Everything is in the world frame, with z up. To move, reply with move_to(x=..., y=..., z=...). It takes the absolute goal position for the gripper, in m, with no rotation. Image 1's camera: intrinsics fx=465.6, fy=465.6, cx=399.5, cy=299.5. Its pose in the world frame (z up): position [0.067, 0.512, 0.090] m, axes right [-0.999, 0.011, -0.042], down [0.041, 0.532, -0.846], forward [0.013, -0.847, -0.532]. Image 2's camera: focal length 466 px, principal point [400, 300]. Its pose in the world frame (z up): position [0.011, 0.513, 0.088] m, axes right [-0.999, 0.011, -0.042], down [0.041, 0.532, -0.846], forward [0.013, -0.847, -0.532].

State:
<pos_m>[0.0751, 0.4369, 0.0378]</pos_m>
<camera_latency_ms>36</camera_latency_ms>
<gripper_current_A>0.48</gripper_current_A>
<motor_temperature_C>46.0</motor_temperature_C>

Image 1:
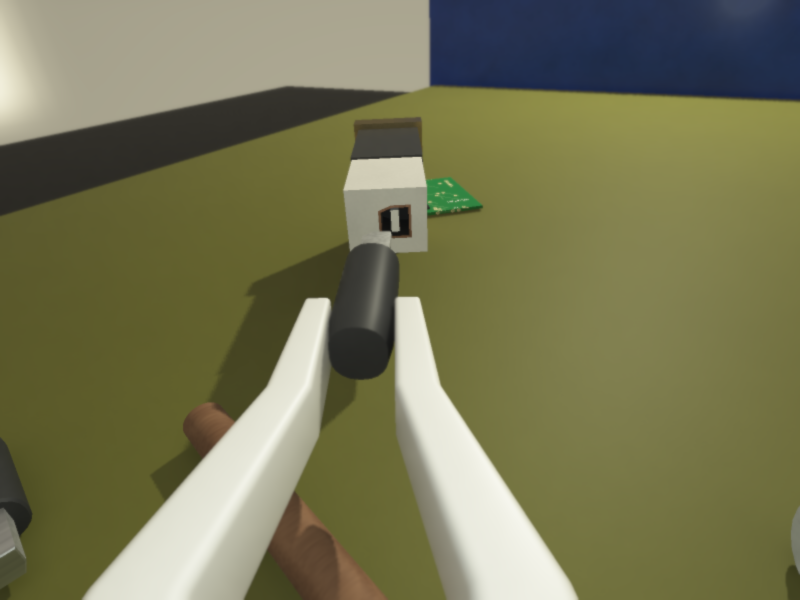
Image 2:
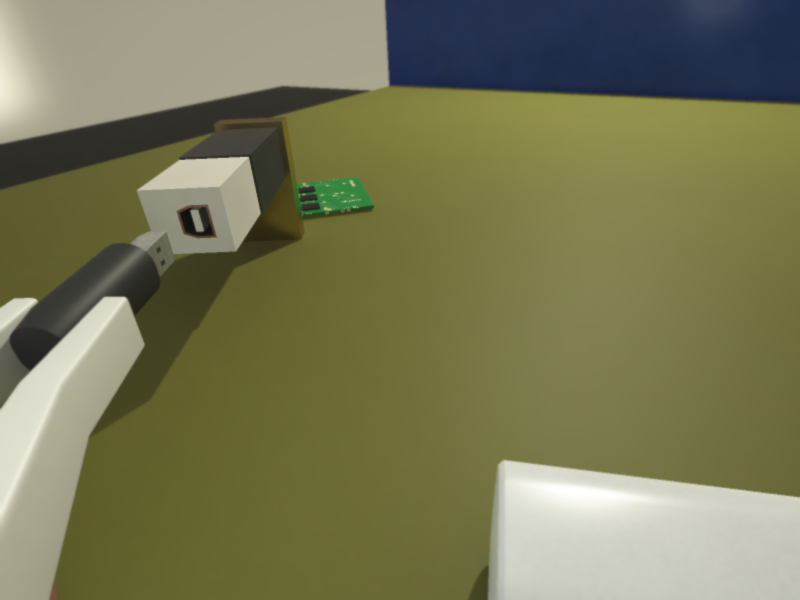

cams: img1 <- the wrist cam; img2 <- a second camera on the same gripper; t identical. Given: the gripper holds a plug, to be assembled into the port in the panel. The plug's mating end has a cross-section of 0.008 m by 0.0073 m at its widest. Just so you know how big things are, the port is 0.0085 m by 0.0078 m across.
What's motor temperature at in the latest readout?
46.0 C
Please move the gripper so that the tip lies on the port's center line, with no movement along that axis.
move_to(x=0.0705, y=0.4369, z=0.0378)
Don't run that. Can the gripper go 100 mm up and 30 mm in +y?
move_to(x=0.0751, y=0.4669, z=0.1378)
